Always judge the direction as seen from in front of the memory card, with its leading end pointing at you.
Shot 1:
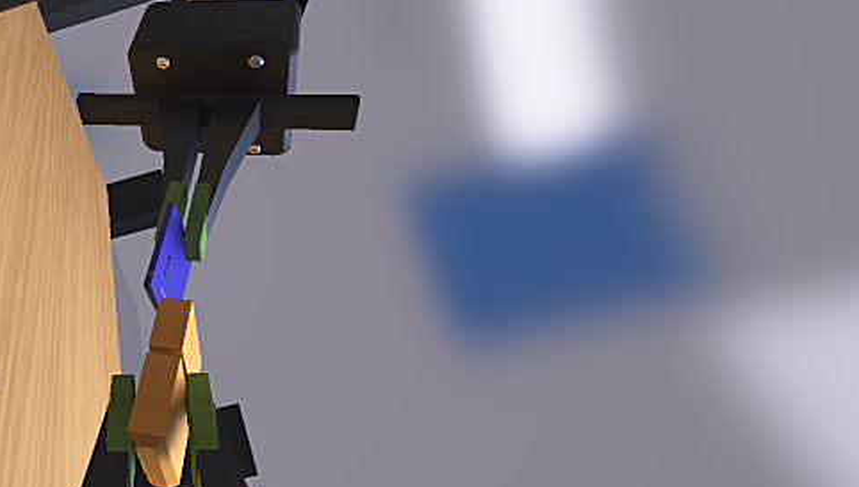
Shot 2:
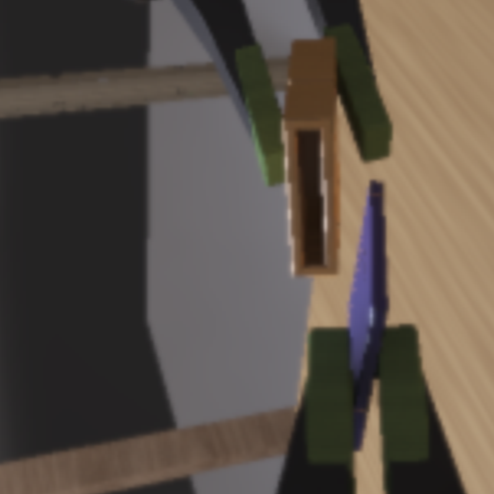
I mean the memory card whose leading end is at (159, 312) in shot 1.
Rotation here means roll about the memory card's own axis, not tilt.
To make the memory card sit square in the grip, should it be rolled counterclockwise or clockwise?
Clockwise
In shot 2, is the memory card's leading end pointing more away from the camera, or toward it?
Away
